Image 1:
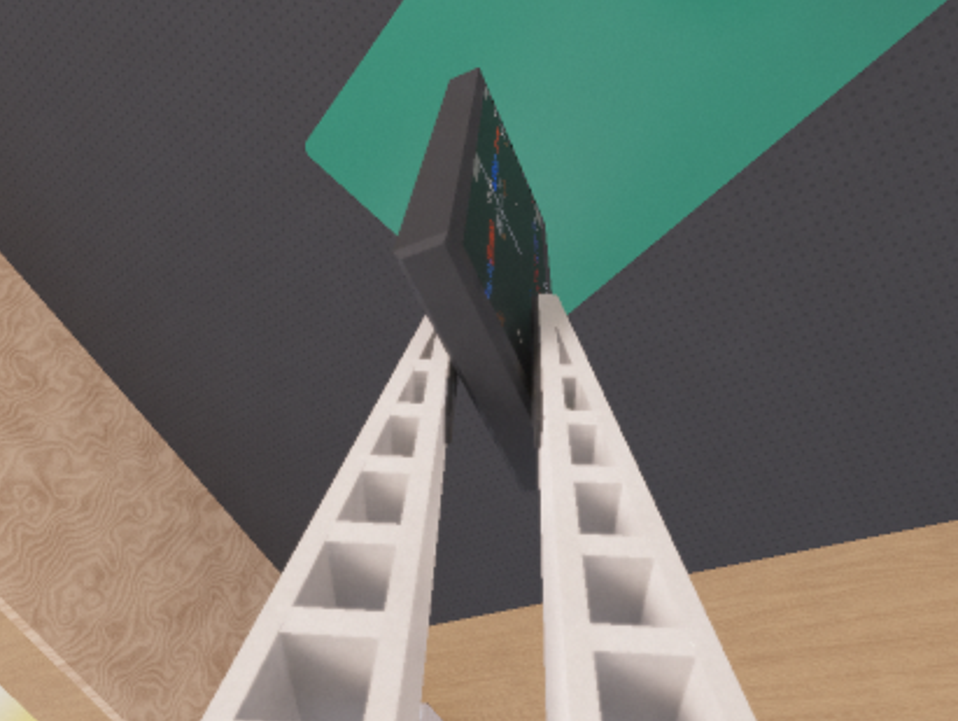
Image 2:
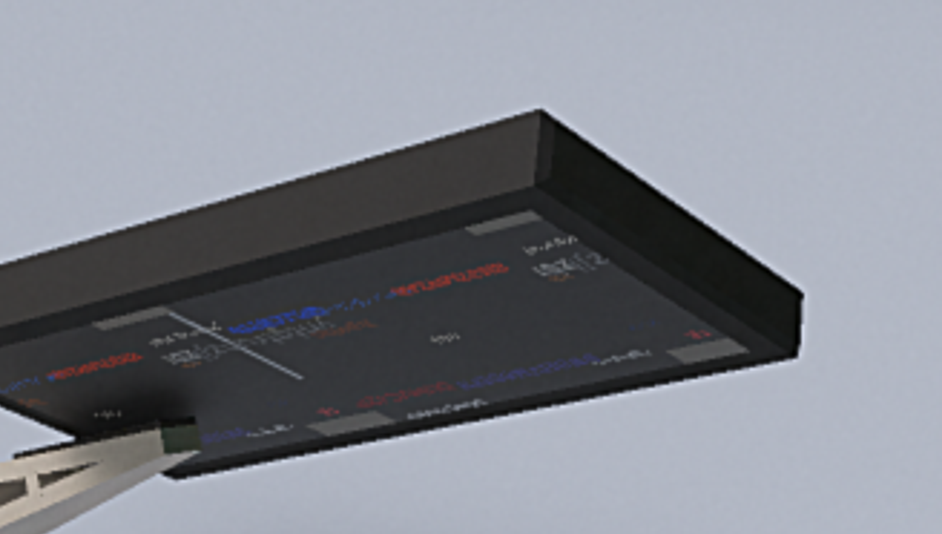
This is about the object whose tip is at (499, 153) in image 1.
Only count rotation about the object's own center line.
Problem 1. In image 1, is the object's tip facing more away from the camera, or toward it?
away
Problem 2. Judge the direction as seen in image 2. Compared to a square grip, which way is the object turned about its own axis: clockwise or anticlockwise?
clockwise
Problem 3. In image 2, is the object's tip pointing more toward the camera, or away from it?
toward
